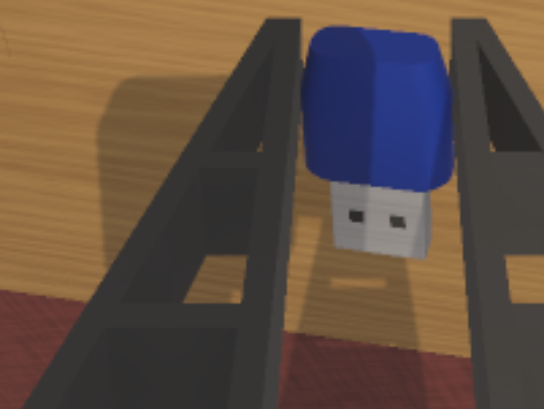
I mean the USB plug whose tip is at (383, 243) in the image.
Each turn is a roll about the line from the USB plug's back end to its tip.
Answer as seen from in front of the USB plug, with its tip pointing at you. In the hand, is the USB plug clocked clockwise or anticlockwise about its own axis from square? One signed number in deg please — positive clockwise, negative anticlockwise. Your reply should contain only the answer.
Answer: -14
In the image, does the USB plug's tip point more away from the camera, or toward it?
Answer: away
